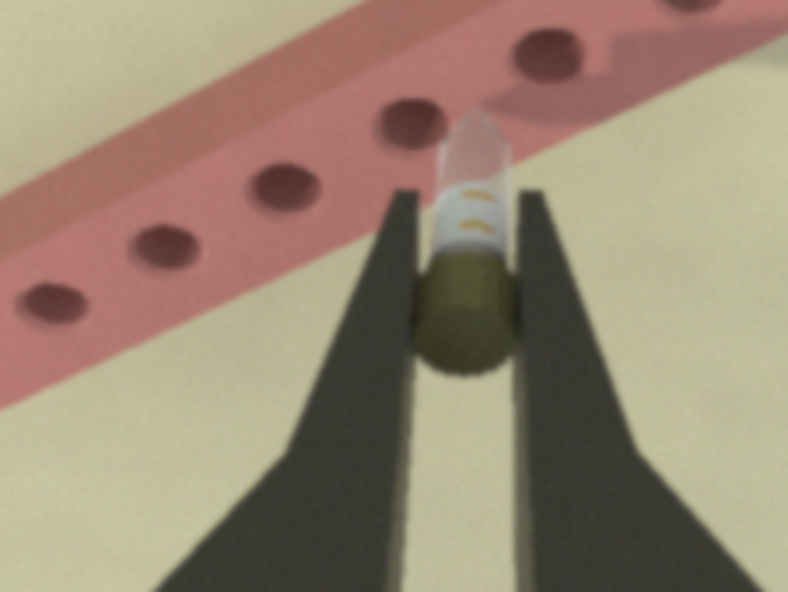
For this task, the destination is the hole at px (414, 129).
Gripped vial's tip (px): (477, 113)
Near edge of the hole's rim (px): (414, 102)
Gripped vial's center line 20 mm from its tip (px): (471, 225)
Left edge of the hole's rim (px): (378, 128)
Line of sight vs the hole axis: 42°
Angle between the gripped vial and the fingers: 4°
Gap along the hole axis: 2 mm
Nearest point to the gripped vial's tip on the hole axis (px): (413, 138)
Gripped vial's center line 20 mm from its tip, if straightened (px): (475, 233)
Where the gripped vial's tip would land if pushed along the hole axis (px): (477, 105)
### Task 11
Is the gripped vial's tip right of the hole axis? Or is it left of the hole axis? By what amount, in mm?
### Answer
Right, 8 mm
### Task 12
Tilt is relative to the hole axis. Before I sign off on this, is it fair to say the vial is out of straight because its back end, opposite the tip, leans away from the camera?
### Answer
No
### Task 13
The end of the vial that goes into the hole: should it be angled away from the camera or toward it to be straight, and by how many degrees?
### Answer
Toward the camera, 3°
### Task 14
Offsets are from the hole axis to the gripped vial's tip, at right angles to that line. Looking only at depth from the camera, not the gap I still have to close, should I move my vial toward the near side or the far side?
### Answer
Toward the far side.
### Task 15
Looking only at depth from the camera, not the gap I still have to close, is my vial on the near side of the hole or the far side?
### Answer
It's on the near side.
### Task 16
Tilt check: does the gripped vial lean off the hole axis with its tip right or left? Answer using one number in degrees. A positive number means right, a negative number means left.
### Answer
2
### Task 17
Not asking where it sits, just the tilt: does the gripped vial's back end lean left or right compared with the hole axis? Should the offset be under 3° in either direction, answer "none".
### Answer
none
